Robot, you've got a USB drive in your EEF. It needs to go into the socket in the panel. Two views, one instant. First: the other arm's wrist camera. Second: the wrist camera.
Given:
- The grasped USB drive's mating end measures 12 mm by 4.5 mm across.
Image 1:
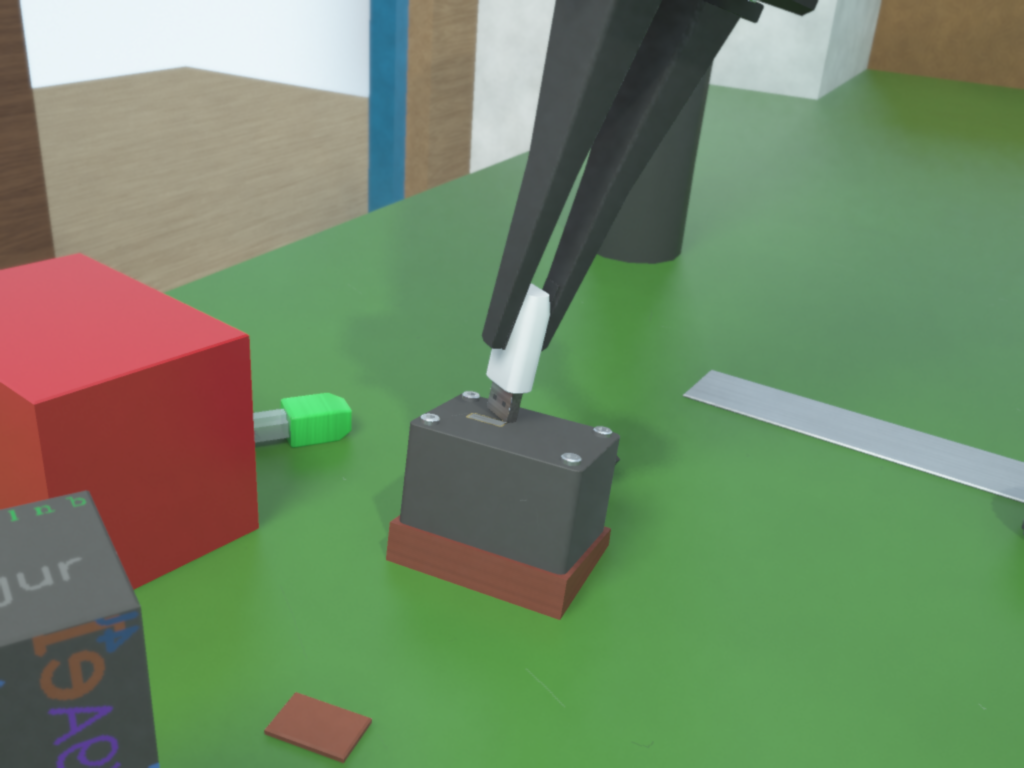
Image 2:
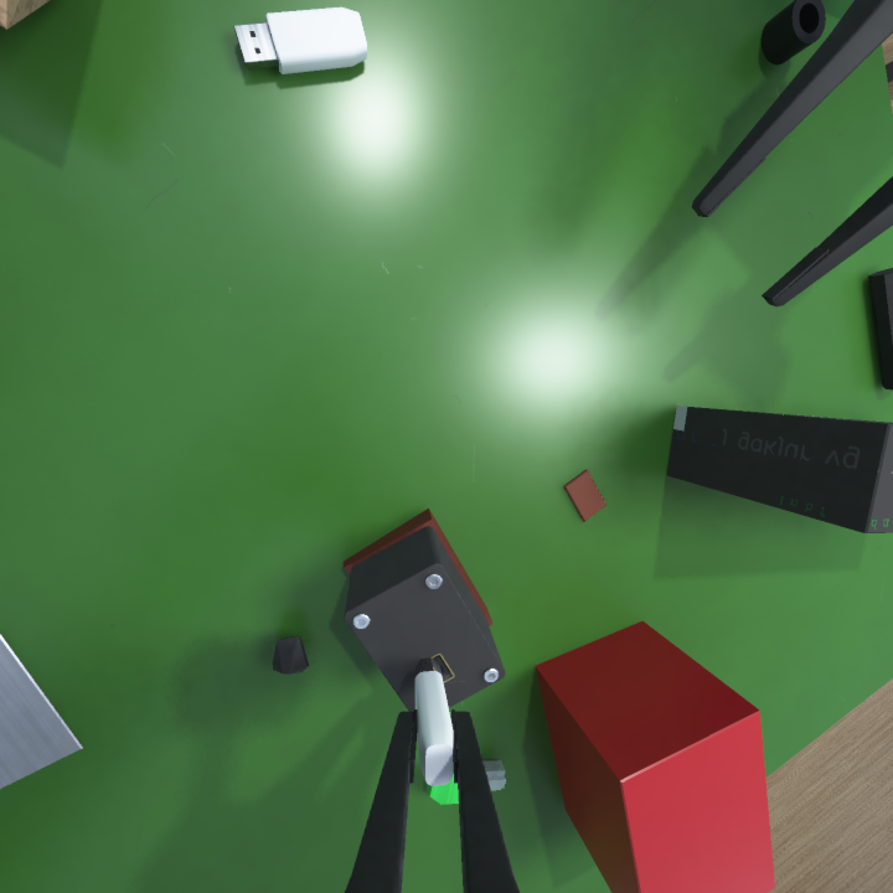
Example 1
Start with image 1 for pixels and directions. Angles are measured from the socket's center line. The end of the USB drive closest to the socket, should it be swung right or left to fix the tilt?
It should be swung right.
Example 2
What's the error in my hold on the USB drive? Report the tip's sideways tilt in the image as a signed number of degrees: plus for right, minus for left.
-5°
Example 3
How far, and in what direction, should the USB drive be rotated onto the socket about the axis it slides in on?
29 degrees counterclockwise
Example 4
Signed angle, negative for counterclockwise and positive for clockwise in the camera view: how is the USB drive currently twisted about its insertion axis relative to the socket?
29°
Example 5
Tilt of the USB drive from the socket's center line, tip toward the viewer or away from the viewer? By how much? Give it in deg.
6° away
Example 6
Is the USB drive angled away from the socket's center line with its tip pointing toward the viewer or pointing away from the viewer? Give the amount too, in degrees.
6° away
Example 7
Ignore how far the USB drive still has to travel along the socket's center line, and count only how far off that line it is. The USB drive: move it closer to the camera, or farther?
Closer
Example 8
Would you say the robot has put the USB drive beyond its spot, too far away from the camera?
Yes
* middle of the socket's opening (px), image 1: x=486, y=419
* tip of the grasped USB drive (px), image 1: x=501, y=414
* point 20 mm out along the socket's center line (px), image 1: x=494, y=363
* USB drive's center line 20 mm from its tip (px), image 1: x=513, y=361
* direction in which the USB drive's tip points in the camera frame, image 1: [-0.21, 0.90, 0.39]
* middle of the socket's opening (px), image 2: x=441, y=668
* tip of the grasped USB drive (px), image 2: x=425, y=672
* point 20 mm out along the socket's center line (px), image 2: x=448, y=707
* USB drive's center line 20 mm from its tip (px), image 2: x=430, y=706
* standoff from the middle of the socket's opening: 0.9 mm
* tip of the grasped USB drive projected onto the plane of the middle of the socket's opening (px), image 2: x=425, y=670
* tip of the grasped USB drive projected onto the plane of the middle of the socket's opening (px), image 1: x=500, y=417
